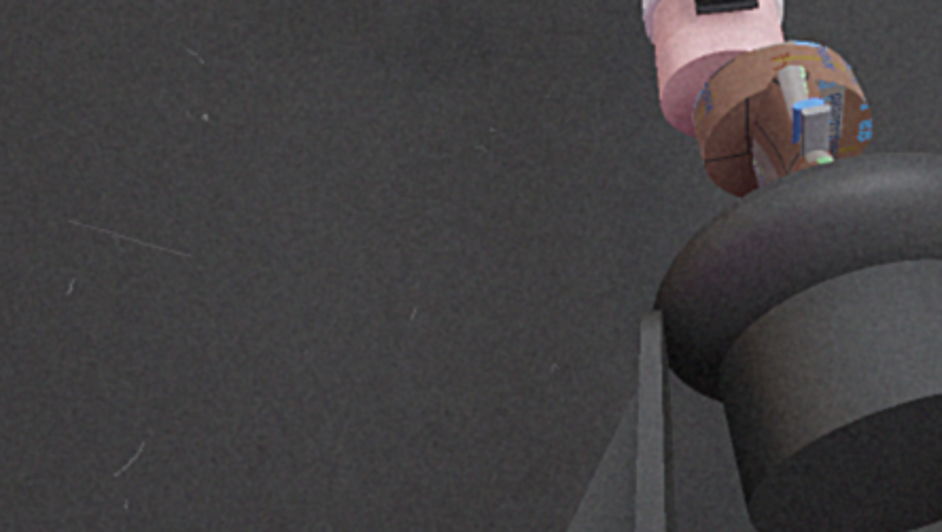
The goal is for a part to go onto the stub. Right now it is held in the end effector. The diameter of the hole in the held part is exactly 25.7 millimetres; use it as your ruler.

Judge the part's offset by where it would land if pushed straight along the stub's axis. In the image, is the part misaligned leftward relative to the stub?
No
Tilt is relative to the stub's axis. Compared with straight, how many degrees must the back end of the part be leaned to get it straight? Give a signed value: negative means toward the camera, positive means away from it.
+2°
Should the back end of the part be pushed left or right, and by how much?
Left, 6°
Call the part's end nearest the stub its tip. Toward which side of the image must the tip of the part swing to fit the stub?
Right
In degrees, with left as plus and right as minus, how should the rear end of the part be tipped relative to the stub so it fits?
+6°
